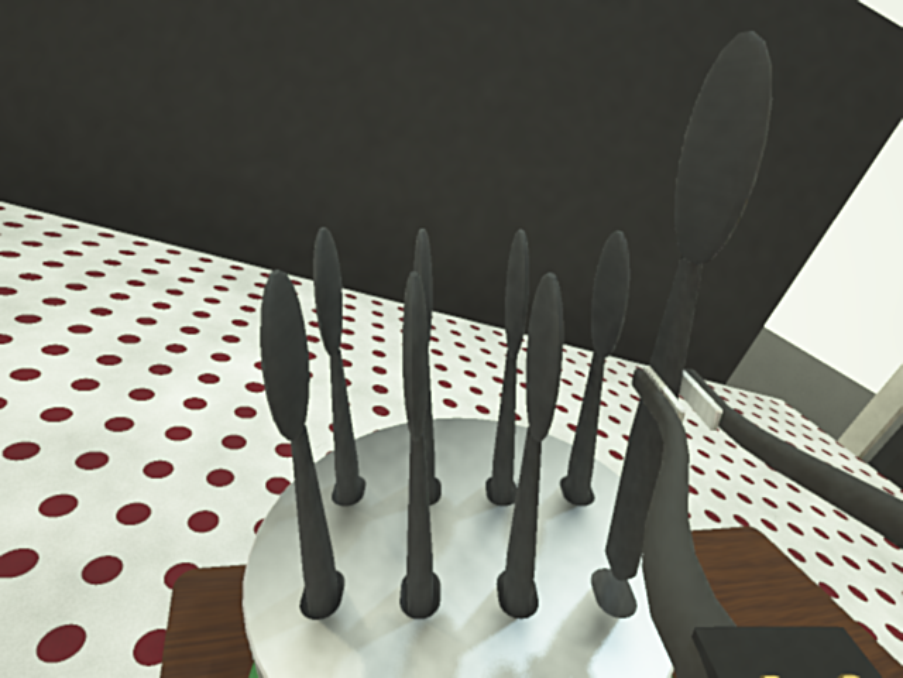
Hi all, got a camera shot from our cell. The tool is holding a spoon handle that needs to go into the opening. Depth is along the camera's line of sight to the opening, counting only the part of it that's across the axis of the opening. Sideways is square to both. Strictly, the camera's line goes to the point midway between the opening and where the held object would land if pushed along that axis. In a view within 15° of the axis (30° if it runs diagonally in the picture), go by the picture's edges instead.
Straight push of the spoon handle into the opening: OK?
Yes. It's lined up and straight, so push it straight in.
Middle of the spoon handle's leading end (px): (618, 570)
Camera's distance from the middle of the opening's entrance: 17.3 cm
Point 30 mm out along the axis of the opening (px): (630, 519)
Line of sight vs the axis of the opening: 40.9°
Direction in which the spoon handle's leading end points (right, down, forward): [-0.01, 0.90, 0.44]
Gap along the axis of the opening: 1.0 cm
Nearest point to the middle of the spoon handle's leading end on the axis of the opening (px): (618, 570)
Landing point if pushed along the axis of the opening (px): (613, 592)
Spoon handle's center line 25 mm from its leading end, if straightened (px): (633, 506)
